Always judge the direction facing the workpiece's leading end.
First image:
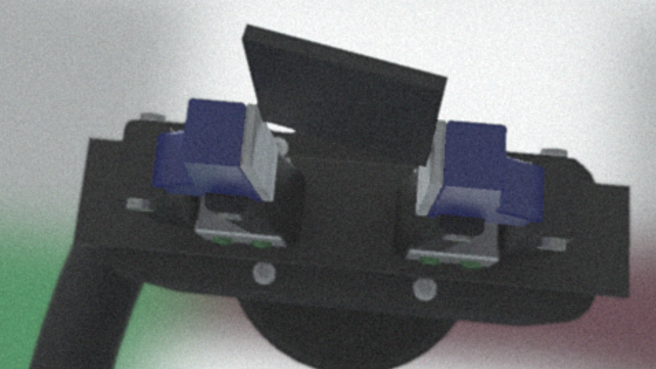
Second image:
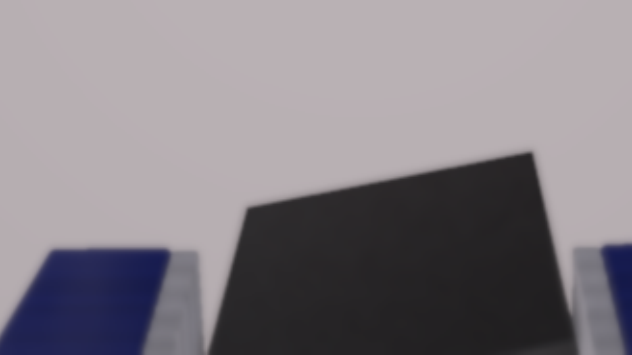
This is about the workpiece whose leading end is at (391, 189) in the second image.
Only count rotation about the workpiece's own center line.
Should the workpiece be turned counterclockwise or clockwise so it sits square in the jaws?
counterclockwise

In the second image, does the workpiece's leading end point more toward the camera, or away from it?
away

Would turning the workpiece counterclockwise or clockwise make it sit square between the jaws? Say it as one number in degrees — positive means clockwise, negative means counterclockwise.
-11
